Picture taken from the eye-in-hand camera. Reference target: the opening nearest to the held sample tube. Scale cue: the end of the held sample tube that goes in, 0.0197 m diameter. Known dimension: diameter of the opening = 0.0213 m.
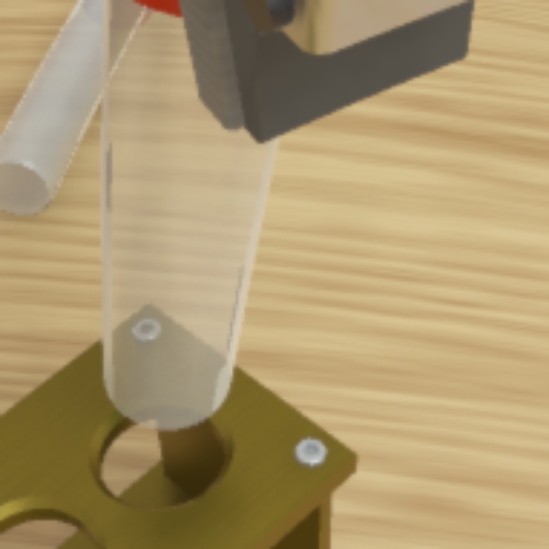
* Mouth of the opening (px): [160, 450]
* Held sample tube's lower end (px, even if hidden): [167, 374]
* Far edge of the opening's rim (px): [154, 401]
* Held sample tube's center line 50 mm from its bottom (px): [185, 182]
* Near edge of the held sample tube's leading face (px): [173, 426]
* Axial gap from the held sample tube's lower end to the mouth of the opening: 17.7 mm
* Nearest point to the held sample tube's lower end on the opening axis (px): [150, 381]
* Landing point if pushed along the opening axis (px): [176, 443]
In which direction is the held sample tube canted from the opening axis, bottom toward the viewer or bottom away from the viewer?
Away
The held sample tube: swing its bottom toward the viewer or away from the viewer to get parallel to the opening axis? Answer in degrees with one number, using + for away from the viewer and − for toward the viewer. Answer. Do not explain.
-14.2
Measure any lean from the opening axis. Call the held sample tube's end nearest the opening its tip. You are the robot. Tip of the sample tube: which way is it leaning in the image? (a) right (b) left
b
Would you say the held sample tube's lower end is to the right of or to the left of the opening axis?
Right
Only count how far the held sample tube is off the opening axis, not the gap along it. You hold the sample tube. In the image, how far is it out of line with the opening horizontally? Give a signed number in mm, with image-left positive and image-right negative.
-2.8 mm
